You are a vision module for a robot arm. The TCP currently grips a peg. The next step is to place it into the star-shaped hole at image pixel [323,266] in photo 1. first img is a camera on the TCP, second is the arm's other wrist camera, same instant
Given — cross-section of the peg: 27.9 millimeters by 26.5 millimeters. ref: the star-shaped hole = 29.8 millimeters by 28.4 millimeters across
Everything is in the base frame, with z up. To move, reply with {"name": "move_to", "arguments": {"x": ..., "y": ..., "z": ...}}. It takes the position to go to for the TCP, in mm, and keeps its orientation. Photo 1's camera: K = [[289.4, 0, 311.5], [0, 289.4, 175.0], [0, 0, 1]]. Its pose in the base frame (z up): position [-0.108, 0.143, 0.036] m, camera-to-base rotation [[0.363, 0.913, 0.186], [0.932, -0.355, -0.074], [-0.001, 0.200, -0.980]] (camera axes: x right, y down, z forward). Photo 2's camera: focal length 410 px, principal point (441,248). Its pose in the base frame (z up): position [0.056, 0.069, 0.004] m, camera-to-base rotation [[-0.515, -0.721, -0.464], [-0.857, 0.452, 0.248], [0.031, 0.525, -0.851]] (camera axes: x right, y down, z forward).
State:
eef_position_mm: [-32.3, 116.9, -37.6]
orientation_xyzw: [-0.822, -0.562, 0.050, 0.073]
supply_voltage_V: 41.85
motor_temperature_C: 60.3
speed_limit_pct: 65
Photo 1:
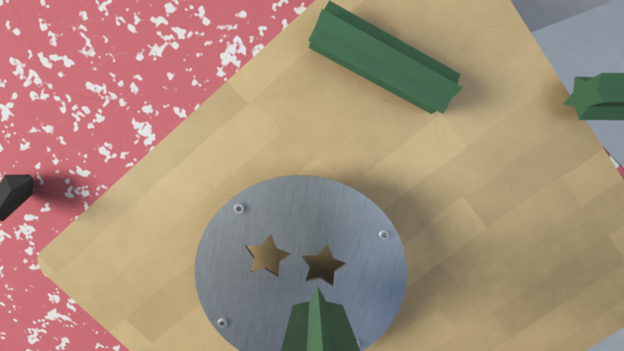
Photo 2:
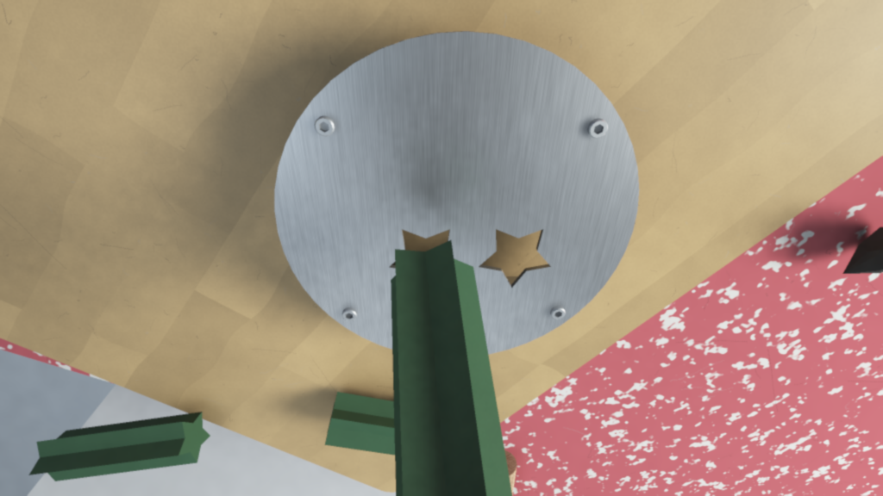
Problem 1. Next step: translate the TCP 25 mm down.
{"name": "move_to", "arguments": {"x": -32.3, "y": 116.9, "z": -62.6}}
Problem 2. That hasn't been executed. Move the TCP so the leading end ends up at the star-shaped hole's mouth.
{"name": "move_to", "arguments": {"x": -43.6, "y": 125.4, "z": -64.6}}
